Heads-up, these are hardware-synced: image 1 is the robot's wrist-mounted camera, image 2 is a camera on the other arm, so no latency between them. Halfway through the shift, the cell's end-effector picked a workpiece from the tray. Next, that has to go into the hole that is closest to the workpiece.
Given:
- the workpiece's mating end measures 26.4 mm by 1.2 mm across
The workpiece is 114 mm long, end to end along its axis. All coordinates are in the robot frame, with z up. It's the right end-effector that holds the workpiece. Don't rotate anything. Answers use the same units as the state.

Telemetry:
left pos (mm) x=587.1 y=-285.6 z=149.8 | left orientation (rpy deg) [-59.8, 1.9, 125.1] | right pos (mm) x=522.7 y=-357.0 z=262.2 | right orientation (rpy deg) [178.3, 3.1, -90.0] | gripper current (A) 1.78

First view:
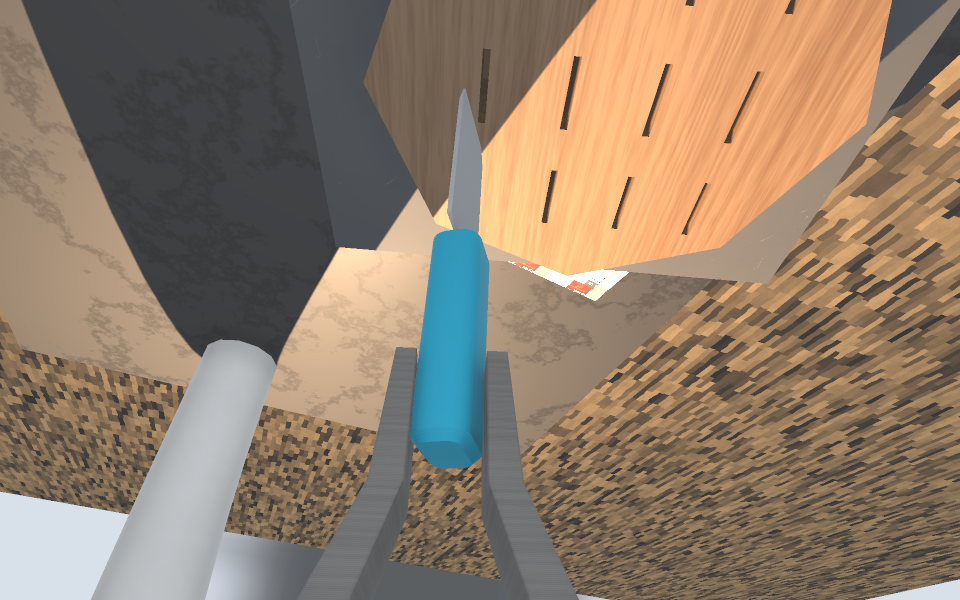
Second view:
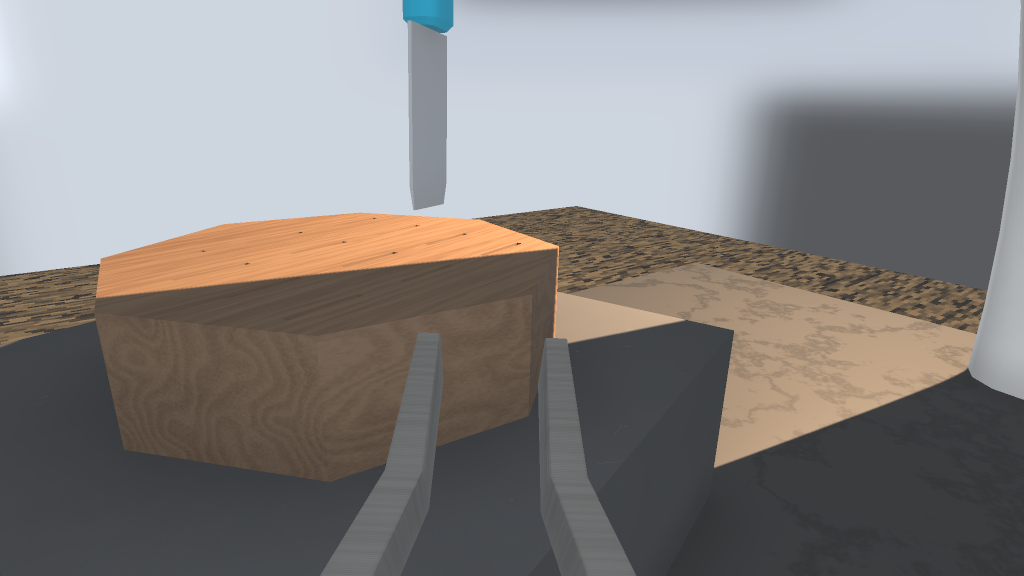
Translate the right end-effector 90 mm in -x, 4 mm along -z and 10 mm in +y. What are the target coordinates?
x=432.7 y=-347.0 z=258.2
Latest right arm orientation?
[178.3, 3.1, -90.0]
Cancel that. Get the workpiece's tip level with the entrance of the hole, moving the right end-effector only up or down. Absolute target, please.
x=522.7 y=-357.0 z=237.5
